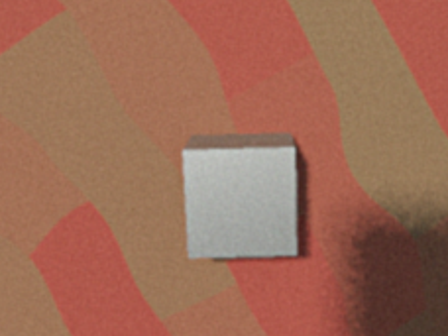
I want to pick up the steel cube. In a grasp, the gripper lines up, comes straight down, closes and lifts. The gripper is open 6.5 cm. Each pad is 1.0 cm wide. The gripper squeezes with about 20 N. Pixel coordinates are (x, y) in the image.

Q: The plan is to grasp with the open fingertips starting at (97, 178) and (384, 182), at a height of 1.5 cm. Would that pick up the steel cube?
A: Yes.
